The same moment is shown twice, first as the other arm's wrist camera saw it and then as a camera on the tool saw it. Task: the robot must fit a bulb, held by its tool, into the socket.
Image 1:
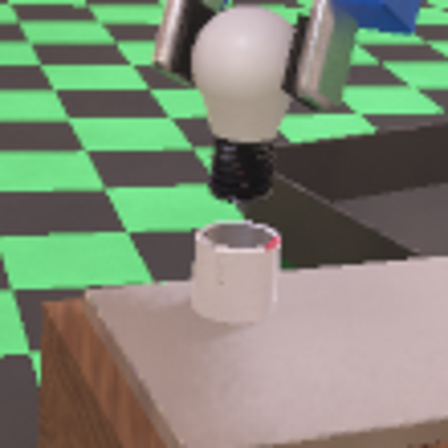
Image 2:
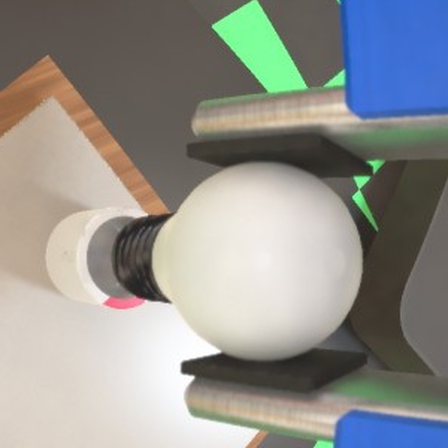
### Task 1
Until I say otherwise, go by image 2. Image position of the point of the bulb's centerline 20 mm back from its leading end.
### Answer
[219, 259]

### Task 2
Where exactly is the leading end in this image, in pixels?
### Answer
[147, 257]

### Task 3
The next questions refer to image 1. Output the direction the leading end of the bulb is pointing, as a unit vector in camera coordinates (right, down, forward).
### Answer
[-0.08, 0.97, 0.24]

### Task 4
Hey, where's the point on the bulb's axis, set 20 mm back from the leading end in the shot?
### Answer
[245, 104]

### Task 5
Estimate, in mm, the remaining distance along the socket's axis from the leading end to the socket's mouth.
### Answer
9.9 mm

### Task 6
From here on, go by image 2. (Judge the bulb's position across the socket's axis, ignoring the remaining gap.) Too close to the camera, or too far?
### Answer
Too close.

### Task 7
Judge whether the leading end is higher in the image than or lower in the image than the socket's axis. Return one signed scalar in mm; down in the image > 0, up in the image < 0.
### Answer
-0.1

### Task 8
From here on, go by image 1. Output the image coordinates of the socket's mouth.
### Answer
[238, 235]

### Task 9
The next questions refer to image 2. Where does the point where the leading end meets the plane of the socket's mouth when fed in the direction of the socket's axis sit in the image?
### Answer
[120, 256]

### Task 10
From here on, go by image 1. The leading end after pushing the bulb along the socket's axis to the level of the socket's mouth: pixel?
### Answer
[236, 236]

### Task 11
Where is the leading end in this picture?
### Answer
[239, 193]

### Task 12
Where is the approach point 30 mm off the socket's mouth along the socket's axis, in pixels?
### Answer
[247, 103]

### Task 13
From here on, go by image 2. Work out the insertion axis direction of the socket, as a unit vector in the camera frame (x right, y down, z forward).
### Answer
[-0.43, -0.03, 0.90]

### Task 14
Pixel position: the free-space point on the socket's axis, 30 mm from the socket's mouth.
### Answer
[224, 260]

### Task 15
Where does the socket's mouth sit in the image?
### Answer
[125, 257]

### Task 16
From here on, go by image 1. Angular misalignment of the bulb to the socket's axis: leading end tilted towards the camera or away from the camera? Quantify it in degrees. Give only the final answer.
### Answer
0°
